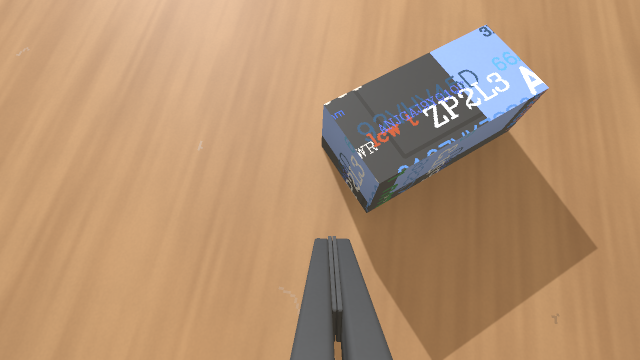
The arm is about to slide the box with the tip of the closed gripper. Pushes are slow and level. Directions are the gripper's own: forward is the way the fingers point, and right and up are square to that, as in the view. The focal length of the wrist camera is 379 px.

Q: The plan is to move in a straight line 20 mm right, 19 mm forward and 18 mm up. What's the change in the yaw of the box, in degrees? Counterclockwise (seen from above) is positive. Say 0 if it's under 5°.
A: 0

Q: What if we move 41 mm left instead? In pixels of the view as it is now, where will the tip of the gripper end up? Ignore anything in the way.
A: [187, 246]

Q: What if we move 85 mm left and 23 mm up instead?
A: [8, 167]

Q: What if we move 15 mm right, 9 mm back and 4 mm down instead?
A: [387, 280]
